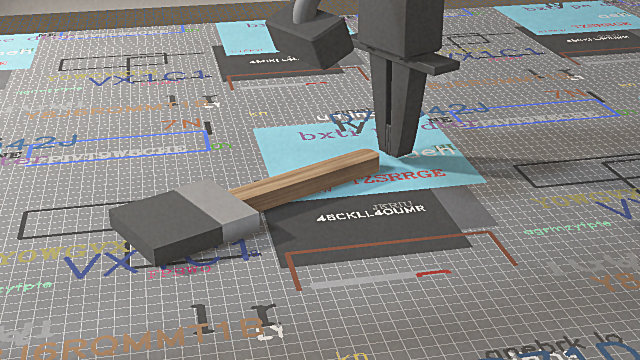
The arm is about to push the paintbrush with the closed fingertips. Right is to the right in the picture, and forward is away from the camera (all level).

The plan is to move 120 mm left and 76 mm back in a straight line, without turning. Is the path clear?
No
